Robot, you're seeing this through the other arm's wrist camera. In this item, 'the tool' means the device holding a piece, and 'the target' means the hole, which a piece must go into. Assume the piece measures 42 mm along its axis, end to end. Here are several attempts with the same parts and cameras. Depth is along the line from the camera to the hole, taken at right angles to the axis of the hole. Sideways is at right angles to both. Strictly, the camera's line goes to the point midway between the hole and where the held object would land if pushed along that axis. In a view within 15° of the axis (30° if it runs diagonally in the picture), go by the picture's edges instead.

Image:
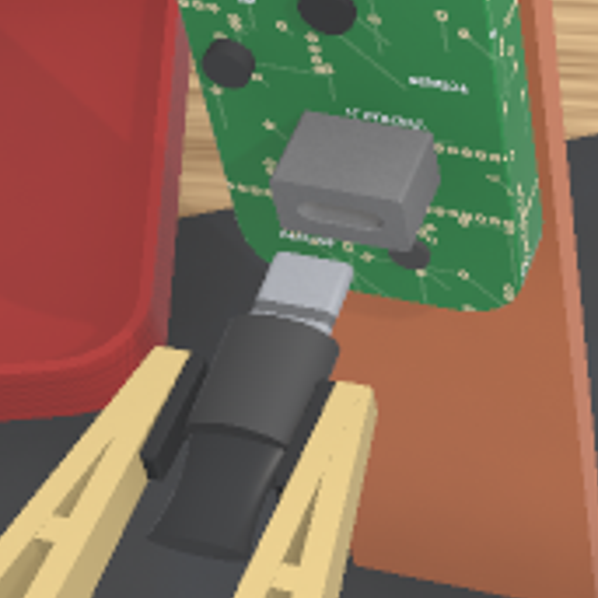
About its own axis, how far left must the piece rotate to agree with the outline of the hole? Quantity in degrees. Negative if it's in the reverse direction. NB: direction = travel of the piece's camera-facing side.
1
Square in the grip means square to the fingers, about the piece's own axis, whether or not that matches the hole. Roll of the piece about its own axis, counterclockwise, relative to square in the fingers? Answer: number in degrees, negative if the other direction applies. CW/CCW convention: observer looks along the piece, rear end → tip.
-1
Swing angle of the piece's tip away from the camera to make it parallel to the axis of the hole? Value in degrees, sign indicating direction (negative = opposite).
4
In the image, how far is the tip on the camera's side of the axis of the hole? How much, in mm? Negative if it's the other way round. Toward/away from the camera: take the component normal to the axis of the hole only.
2.6
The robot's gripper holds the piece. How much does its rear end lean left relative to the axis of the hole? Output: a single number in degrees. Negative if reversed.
-2

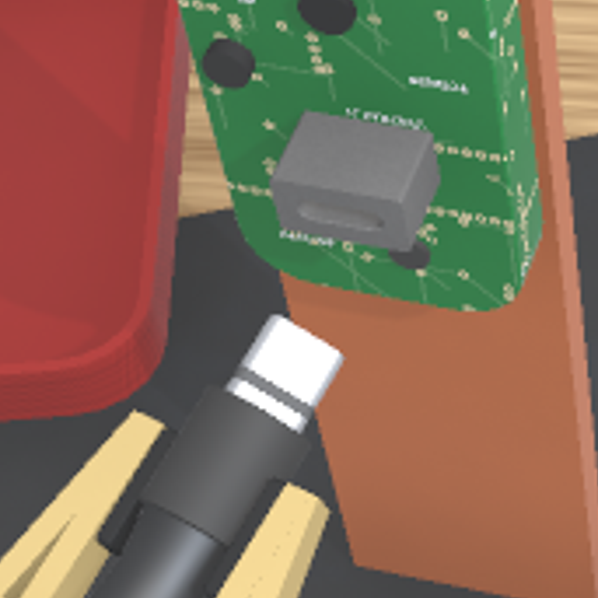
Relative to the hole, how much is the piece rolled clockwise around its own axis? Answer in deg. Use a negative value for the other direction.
31
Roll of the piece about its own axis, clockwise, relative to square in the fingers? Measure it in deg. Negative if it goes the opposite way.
31
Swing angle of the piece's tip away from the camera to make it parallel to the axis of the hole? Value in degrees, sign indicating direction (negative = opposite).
20
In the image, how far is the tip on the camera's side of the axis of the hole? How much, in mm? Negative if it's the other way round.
2.8
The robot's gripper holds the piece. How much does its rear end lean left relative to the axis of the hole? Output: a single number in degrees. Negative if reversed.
6

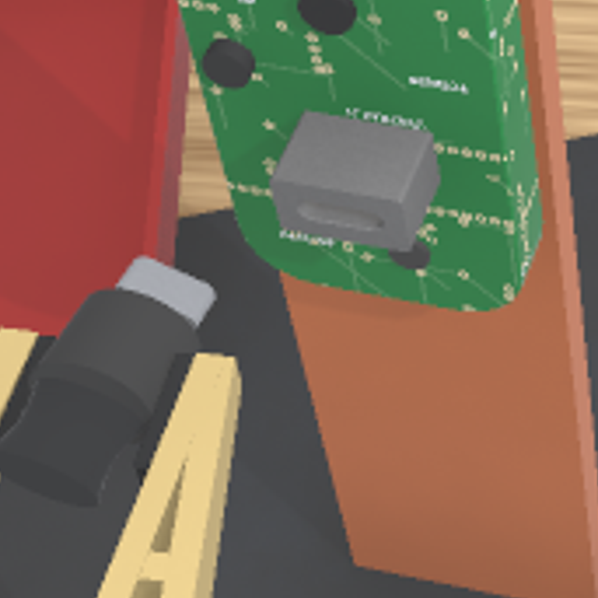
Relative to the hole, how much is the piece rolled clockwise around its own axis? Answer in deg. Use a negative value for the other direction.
22
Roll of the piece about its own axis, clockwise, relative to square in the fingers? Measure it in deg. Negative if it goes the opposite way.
21
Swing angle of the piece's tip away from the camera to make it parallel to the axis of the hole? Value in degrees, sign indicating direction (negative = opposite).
-20
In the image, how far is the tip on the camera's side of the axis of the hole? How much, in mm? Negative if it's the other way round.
5.9

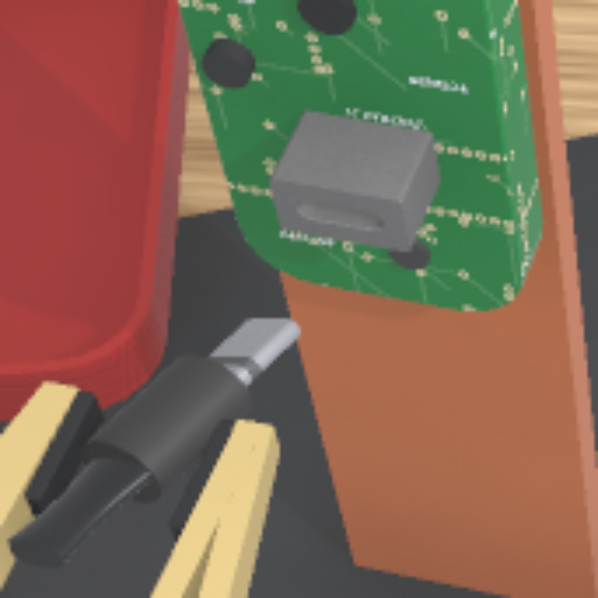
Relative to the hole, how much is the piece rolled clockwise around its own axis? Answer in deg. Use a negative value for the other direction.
-31
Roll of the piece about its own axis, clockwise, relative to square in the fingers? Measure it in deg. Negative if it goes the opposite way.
-31
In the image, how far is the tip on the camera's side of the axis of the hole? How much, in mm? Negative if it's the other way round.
0.4
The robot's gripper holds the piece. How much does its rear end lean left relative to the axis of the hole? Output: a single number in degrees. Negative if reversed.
19

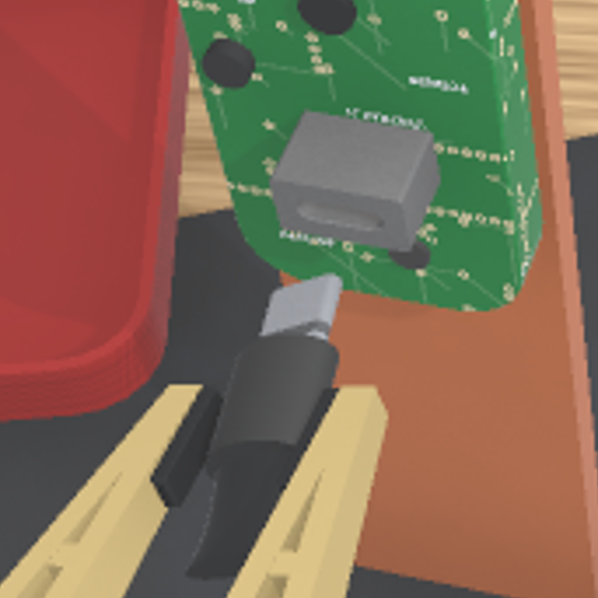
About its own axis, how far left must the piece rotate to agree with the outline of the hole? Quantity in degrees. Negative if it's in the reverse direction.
-28
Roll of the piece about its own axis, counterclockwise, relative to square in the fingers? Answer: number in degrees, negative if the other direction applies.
14
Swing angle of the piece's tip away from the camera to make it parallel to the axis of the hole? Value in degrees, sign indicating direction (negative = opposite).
-3
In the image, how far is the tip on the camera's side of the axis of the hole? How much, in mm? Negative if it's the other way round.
-0.3
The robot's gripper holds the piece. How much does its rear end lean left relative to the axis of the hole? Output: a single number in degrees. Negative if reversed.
-7

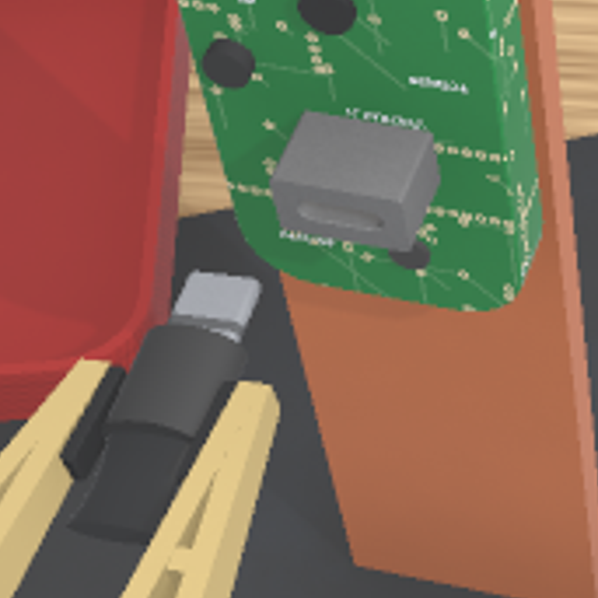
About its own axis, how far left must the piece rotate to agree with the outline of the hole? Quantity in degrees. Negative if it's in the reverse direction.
-3
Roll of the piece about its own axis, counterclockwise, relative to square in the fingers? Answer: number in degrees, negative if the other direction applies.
-4
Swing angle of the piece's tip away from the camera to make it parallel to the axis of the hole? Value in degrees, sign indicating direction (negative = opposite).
0
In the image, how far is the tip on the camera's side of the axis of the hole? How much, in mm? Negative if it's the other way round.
-24.9
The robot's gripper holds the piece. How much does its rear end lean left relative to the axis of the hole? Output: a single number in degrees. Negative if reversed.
-2

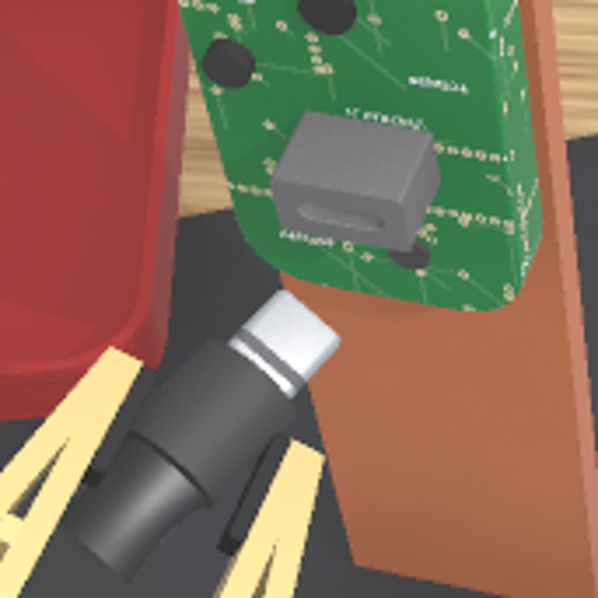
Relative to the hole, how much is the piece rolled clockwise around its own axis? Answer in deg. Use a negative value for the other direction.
29
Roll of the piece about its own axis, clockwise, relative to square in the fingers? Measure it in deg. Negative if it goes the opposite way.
-1
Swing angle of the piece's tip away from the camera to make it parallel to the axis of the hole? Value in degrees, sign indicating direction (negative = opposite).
10
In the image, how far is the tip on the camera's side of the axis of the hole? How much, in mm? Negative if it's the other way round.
-5.3
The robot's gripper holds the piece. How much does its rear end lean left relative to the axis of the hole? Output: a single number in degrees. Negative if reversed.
17

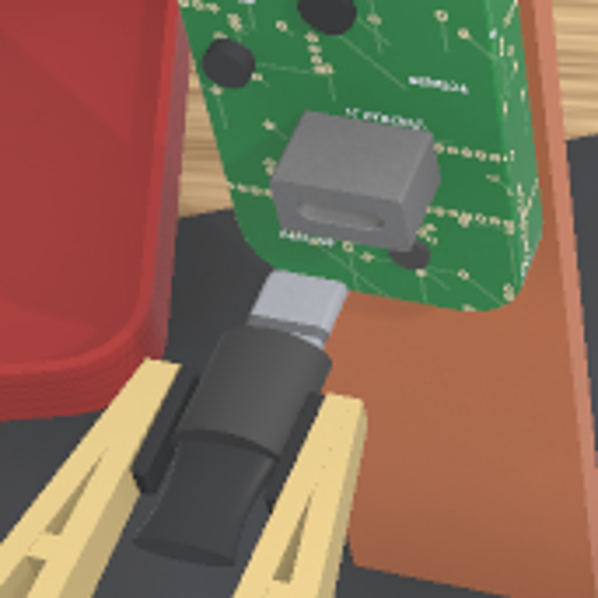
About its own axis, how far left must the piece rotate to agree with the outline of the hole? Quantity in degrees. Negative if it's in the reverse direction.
0
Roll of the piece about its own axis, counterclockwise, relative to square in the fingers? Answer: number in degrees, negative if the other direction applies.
0
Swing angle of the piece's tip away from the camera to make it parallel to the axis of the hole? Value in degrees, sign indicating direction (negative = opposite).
0
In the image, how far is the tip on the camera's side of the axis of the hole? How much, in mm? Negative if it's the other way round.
0.0
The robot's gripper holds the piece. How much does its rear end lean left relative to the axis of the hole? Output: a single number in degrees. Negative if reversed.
0
